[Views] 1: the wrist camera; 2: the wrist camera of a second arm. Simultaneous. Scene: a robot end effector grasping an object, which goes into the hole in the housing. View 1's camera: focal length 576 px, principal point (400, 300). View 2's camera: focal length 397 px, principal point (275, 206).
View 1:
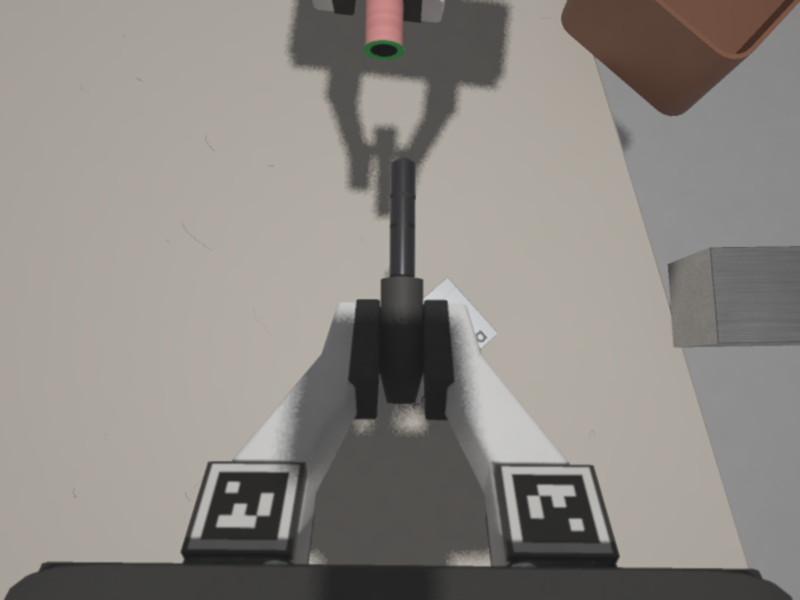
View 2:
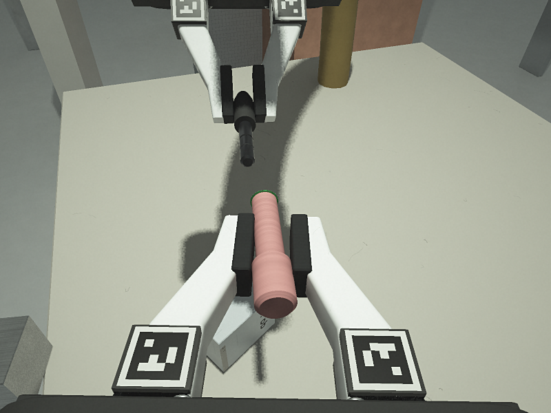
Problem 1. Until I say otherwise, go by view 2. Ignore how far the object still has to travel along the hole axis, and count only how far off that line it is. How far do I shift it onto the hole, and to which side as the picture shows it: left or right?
5.2 mm to the right
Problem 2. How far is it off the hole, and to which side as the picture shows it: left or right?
5.2 mm to the left
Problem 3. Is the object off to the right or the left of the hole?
It's off to the left.
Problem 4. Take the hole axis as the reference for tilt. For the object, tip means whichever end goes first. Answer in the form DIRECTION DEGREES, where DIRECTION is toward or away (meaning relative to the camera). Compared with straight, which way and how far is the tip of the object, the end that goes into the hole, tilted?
away 4
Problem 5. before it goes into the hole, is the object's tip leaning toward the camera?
no
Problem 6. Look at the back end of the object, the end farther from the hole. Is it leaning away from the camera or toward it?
Toward it
